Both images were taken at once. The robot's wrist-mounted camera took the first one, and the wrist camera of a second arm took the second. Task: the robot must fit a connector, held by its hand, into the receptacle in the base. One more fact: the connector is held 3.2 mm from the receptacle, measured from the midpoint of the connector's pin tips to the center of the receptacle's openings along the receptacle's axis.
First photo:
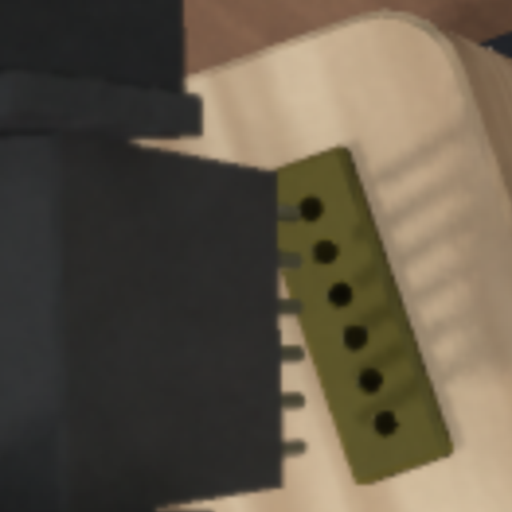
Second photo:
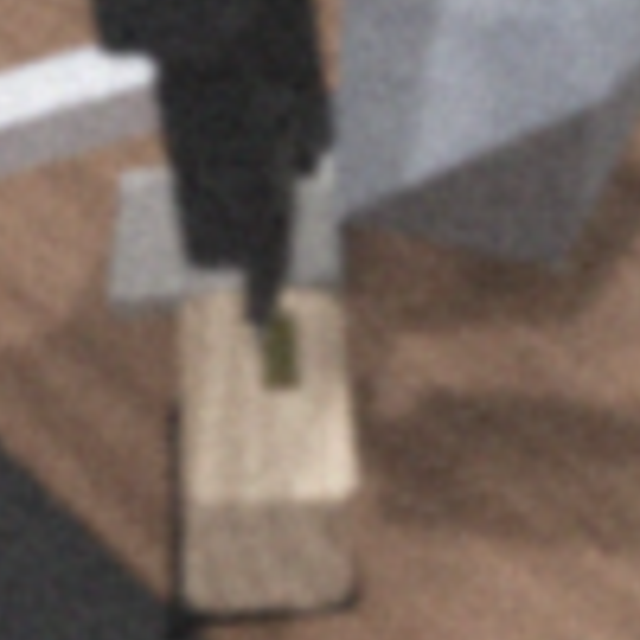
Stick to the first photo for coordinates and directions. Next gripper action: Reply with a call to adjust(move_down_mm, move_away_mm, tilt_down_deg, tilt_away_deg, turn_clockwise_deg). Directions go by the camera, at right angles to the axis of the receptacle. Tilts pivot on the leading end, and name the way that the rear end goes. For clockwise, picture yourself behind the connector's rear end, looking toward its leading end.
adjust(-0.9, -1.8, 0, 0, -18)

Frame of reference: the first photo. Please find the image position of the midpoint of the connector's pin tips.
(295, 331)

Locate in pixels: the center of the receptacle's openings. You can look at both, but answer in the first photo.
(347, 315)

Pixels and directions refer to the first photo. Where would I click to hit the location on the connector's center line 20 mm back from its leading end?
(141, 328)

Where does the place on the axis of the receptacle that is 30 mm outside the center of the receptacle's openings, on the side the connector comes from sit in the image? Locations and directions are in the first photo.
(115, 307)

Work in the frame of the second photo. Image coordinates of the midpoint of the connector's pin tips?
(267, 332)

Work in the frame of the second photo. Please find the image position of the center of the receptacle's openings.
(280, 346)

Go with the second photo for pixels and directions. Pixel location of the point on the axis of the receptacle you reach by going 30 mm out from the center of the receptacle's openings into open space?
(285, 191)

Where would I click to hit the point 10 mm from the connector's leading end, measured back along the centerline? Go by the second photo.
(269, 281)

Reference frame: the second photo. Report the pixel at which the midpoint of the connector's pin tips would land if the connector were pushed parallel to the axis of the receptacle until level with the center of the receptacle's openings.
(267, 347)

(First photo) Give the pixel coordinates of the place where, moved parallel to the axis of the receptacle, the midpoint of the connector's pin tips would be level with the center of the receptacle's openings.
(315, 331)
